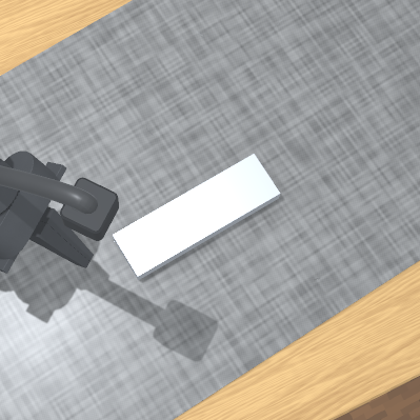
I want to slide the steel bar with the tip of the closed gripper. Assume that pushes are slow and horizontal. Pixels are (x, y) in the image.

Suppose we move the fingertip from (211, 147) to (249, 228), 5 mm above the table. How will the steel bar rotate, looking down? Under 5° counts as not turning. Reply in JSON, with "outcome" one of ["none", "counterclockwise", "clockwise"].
{"outcome": "clockwise"}
